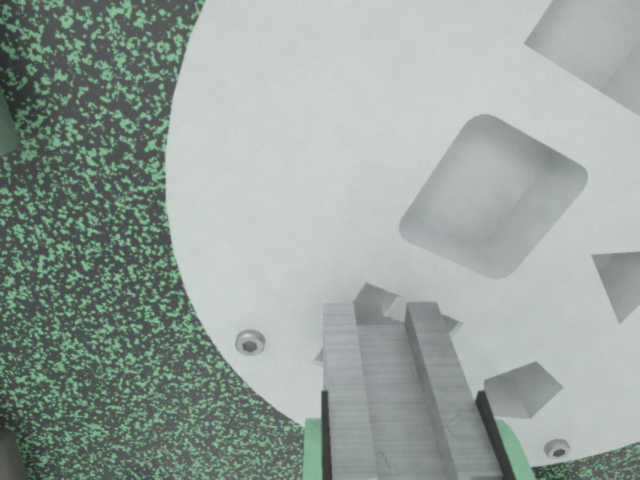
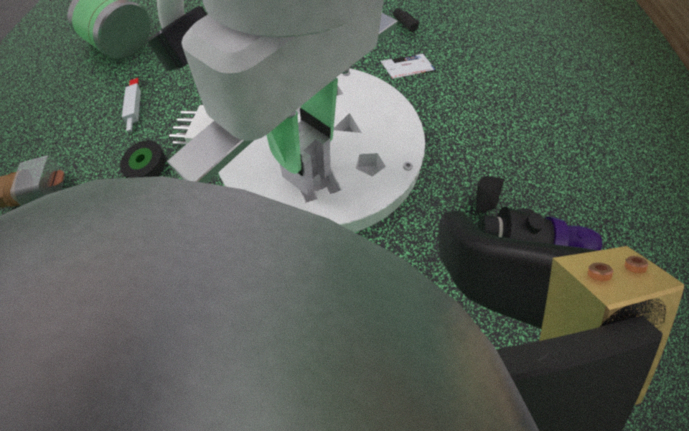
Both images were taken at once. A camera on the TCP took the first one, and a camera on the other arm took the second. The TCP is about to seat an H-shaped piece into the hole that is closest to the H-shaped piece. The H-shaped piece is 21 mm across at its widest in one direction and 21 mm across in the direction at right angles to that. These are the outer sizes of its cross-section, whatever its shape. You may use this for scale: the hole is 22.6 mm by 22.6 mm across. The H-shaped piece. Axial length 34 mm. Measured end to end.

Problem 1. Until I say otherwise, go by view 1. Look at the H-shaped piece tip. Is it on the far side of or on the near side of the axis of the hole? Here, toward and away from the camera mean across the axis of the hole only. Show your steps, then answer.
View 1: tip at (376, 344), hole at (386, 343)
View 2: tip at (306, 174), hole at (317, 181)
Let g be the gap along the axis, d the offset away from view 1's camera, and s the offset to the right in view 1
s ≈ -2.0 mm
In view 1 it looks -0.2 mm out along the axis: 0.69 g + 0.72 d + 0.01 s = -0.2
In view 2 it looks 4.7 mm out along the axis: 0.57 g - 0.45 d + 0.69 s = 4.7
Solving: g = 6.0 mm, d = -6.0 mm
Answer: near side

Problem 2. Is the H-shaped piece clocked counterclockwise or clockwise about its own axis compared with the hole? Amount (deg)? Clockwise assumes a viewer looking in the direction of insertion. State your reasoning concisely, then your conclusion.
Across its tip, its midline runs from (323, 345) to (429, 343)
Matched to the hole, that would run from (329, 326) to (421, 360)
So it's rolled about 27° counterclockwise
Answer: 27° counterclockwise

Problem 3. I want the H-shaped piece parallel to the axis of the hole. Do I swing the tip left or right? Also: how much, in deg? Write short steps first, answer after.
Tip at (376, 344)
20 mm back along its center line: (393, 434)
If it were straight, that would be at (395, 432)
The difference has a component of 2.5 px left
At about 6.31 px/mm, that's 2.5 / 6.31 = 0.4 mm
Its rear end leans asin(0.4 / 20) = 1° that way, so its tip points right
Answer: 1° left

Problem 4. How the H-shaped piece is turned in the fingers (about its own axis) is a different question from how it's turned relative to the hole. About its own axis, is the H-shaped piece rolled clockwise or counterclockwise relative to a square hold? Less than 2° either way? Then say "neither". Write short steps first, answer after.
Across its tip, its midline runs from (323, 345) to (429, 343)
Square in the fingers, that would run from (323, 345) to (429, 343)
So it's rolled about 0°
Answer: neither
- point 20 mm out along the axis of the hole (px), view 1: (405, 422)
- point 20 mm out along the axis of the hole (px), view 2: (315, 162)
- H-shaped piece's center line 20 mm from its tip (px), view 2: (304, 155)
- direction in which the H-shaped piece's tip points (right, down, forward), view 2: [-0.02, 0.46, 0.89]
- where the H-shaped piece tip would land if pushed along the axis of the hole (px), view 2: (307, 180)
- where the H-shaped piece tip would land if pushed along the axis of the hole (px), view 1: (372, 323)

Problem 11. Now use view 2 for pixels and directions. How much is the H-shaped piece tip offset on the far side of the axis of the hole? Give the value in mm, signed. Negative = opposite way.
1.7

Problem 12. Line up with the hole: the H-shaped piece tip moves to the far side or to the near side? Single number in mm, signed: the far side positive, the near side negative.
-1.7
